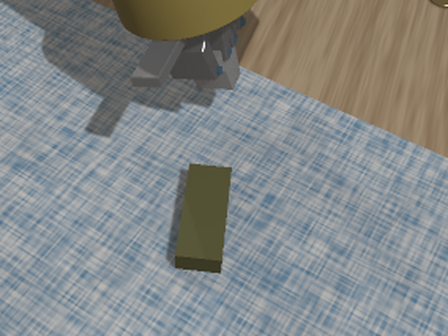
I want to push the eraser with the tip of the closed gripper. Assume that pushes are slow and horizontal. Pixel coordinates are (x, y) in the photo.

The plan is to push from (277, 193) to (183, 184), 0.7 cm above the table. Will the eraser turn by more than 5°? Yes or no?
Yes
